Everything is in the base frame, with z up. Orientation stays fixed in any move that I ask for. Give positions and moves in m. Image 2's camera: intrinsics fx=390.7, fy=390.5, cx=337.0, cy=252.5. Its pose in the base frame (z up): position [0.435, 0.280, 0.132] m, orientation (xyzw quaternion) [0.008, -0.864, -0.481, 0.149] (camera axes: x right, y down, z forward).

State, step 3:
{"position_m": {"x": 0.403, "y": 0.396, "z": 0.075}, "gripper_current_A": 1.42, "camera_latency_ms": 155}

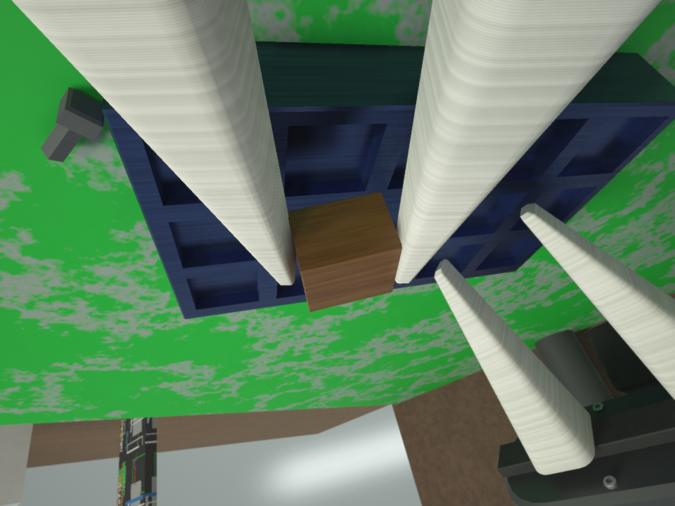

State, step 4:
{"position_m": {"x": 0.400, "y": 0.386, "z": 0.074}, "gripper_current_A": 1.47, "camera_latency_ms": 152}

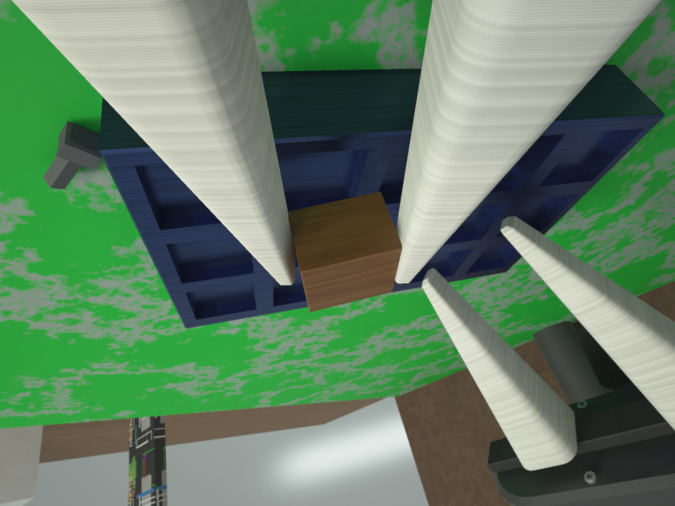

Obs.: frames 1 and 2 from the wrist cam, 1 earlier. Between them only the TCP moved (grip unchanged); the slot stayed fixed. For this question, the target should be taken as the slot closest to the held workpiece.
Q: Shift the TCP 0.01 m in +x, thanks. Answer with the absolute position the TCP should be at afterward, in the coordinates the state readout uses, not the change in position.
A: {"x": 0.410, "y": 0.386, "z": 0.074}
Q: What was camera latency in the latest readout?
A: 152 ms
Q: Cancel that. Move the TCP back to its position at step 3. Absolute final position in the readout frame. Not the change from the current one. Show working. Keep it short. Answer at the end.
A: Now at {"x": 0.400, "y": 0.386, "z": 0.074}
Move by {"x": 0.003, "y": 0.010, "z": 0.001}
x: 0.400 + 0.003 = 0.403
y: 0.386 + 0.010 = 0.396
z: 0.074 + 0.001 = 0.075
=> {"x": 0.403, "y": 0.396, "z": 0.075}
